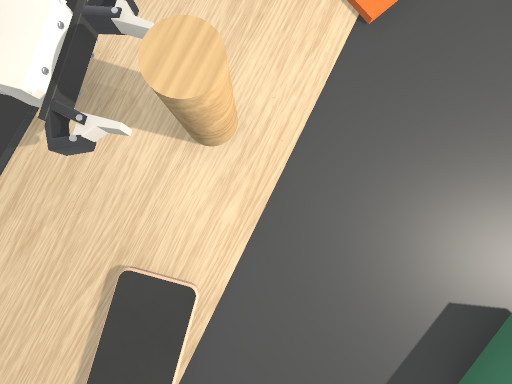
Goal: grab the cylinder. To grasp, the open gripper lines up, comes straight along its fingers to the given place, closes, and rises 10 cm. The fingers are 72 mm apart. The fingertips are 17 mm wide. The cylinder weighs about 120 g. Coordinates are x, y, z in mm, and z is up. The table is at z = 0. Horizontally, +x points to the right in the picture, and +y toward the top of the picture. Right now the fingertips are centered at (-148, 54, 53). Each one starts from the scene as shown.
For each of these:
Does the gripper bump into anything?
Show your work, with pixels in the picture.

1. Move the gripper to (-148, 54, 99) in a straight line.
Path of the gripper's tip: (141, 80) to (109, 43)
Height above the table: 53 mm to 99 mm
Nothing is in the way.
Answer: No

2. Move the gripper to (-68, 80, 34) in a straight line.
Path of the gripper's tip: (141, 80) to (248, 61)
Height above the table: 53 mm to 34 mm
After 36 mm, a finger hits the cylinder at (172, 111).
Answer: Yes
